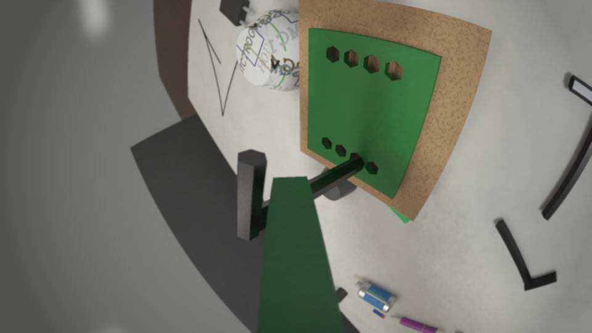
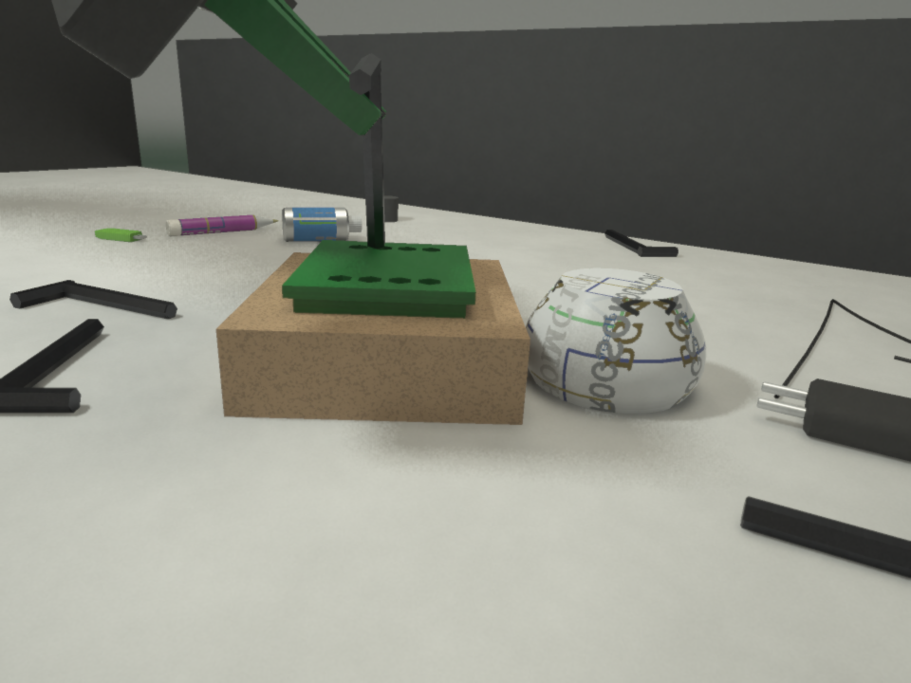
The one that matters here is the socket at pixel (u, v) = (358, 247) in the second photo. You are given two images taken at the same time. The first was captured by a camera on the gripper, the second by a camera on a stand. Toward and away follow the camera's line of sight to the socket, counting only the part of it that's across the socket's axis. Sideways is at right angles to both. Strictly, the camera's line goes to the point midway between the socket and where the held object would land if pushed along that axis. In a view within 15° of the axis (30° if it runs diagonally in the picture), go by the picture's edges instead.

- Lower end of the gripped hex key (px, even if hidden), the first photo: [358, 163]
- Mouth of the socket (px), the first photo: [371, 168]
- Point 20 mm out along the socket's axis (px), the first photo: [353, 185]
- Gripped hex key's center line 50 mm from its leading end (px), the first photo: [307, 192]
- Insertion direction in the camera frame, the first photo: [0.72, -0.47, 0.51]
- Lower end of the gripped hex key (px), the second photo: [376, 245]
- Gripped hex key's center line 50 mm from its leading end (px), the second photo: [372, 145]
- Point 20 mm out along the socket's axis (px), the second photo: [358, 206]
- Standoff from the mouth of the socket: 0.12 cm
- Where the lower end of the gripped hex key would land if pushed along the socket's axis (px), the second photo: [376, 247]
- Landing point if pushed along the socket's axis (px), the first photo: [359, 162]
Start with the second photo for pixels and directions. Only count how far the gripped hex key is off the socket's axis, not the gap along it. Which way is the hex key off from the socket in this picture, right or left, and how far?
Right, 8.9 mm
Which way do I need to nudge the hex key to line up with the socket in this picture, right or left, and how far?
Left, 8.9 mm
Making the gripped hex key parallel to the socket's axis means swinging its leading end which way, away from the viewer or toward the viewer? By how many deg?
Toward, 14.0°
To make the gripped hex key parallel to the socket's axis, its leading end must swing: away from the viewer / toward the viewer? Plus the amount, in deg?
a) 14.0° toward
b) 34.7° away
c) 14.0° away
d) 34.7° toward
a
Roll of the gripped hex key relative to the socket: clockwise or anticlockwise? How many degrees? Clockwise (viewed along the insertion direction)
Clockwise, 1.7°
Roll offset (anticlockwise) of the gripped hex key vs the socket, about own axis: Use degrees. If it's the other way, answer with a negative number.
-1.7
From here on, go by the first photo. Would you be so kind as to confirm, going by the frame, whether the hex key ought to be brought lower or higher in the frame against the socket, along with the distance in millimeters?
Lower, 7.8 mm
